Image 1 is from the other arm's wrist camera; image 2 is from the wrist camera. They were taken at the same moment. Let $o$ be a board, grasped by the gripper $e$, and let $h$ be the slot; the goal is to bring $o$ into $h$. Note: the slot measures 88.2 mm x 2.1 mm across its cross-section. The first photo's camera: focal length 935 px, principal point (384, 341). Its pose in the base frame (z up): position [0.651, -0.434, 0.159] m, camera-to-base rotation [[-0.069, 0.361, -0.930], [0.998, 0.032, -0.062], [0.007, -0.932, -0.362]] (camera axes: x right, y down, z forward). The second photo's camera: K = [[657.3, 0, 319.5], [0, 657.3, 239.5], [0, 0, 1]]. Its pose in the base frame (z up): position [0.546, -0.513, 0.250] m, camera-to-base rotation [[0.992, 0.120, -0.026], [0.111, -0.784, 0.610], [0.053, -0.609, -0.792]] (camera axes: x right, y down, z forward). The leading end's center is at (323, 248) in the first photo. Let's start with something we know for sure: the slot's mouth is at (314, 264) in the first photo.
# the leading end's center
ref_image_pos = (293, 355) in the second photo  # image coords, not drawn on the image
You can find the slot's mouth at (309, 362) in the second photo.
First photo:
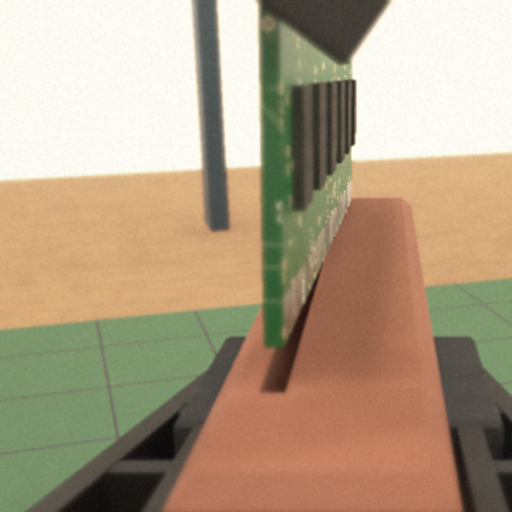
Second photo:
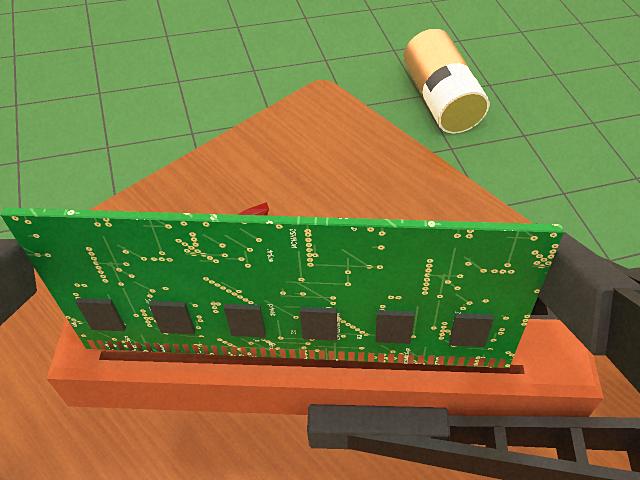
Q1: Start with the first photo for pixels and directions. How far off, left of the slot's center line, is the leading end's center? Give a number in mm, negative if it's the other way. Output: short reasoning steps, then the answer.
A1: Leading end at (323, 248), slot at (314, 264)
Gap along the axis ≈ 1.2 mm
Pushed straight in, it lands at (323, 258)
Its miss has a component of 9.4 px right
Scale that way ≈ 8.18 px/mm
Offset = 9.4 / 8.18 = 1.1 mm
Final answer: -1.1
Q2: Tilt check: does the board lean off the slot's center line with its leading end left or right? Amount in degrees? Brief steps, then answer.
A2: Leading end at (323, 248)
20 mm back along its center line: (323, 81)
If it were straight, that would be at (320, 81)
The difference has a component of 3.4 px right
At about 8.51 px/mm, that's 3.4 / 8.51 = 0.4 mm
Its rear end leans asin(0.4 / 20) = 1° that way, so its leading end points left
Final answer: Left, 1°
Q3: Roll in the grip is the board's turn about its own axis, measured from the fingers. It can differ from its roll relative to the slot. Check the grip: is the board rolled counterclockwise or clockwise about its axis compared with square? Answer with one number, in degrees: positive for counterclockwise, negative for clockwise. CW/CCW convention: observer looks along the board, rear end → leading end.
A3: -6
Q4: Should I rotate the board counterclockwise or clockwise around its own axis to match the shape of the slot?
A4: Counterclockwise
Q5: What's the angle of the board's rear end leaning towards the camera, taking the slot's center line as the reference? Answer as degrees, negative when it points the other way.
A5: -1
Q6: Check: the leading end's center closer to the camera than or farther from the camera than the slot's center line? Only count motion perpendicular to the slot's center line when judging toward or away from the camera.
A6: Farther
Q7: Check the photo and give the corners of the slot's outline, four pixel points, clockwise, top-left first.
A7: (326, 207), (339, 207), (288, 385), (261, 385)
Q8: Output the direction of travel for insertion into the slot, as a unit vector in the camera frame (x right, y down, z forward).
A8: [0.00, 0.95, 0.30]
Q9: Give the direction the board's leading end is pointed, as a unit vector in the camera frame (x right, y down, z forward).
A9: [-0.02, 0.96, 0.28]
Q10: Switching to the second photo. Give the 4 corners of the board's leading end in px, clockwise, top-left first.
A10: (98, 342), (497, 361), (498, 368), (96, 349)
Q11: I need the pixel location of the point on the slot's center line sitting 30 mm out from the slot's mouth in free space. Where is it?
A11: (304, 282)
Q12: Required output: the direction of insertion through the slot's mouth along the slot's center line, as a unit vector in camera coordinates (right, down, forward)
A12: [0.01, 0.61, 0.80]
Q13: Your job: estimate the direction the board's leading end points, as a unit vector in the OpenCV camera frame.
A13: [0.04, 0.62, 0.78]
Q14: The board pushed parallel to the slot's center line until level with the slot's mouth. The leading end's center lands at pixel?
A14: (293, 357)
